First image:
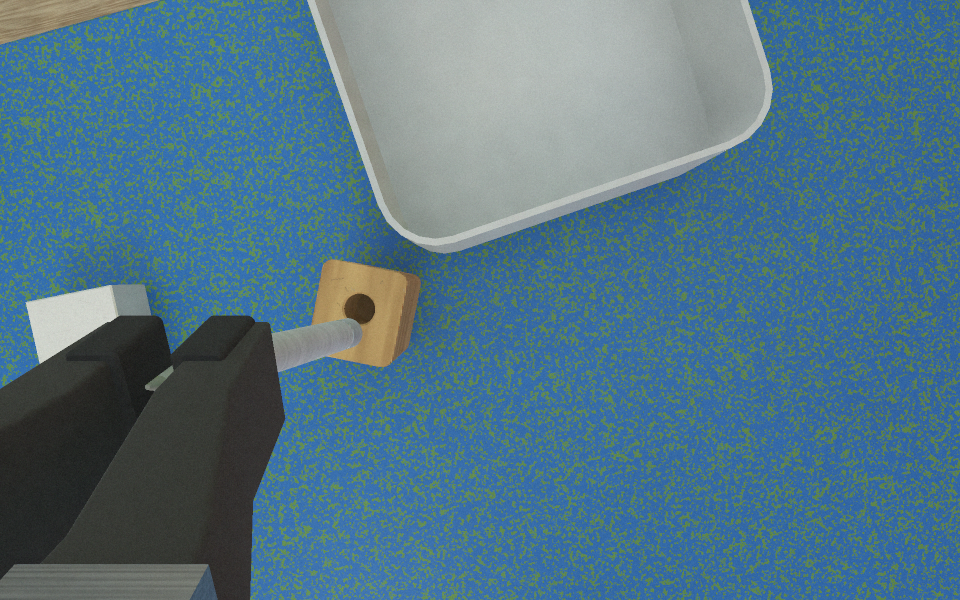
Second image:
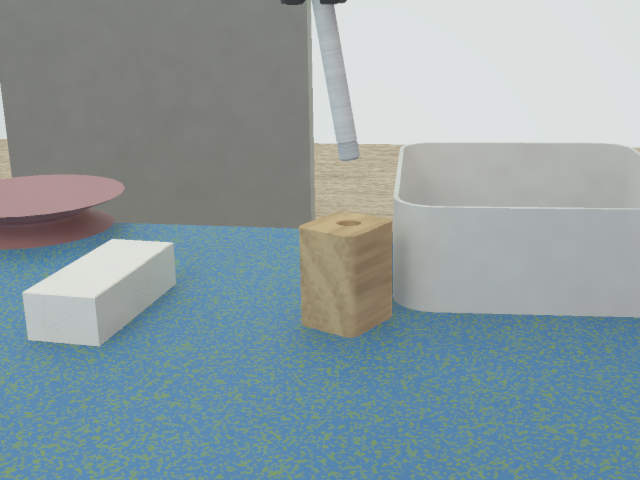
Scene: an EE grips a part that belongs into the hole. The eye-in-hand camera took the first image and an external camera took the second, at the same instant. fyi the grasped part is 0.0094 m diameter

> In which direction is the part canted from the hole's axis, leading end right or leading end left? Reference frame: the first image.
right
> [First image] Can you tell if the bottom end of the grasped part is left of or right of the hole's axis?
right
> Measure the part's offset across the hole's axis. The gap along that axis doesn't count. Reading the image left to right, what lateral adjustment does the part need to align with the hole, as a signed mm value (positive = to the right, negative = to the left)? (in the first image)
-3.5 mm
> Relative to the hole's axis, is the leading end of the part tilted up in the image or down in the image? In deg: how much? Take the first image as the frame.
up, 1°
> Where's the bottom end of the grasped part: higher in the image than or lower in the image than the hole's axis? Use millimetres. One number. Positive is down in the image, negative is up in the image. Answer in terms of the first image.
6.1
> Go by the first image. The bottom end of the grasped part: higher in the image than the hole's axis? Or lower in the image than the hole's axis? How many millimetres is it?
lower, 6.1 mm
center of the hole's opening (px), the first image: (359, 309)
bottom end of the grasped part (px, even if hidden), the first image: (349, 332)
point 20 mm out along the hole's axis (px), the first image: (346, 311)
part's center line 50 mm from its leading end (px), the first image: (264, 355)
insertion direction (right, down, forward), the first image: [0.00, -0.04, 1.00]
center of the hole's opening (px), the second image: (348, 222)
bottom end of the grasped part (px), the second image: (350, 159)
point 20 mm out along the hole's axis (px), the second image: (348, 180)
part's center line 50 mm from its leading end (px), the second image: (330, 48)
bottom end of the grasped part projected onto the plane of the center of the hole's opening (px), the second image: (350, 226)
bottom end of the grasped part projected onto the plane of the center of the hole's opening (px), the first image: (368, 325)
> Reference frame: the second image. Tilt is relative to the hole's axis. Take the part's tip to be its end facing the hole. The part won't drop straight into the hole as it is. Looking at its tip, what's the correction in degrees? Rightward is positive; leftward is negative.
-9°
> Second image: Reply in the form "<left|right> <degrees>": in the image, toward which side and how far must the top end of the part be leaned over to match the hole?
right 9
